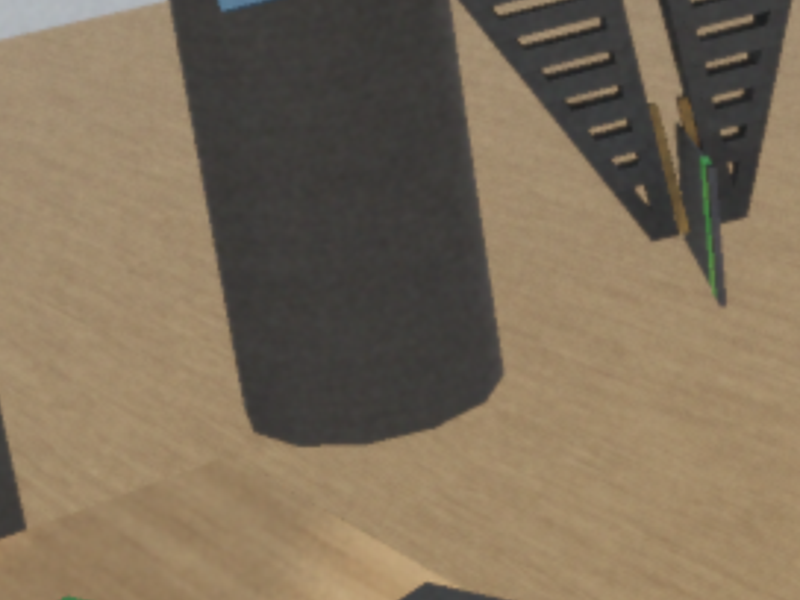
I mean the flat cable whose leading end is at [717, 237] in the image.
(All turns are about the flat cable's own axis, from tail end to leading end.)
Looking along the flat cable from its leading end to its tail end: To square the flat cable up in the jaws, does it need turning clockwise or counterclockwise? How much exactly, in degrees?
counterclockwise, 9°
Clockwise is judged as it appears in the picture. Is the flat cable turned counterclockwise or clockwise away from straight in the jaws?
clockwise
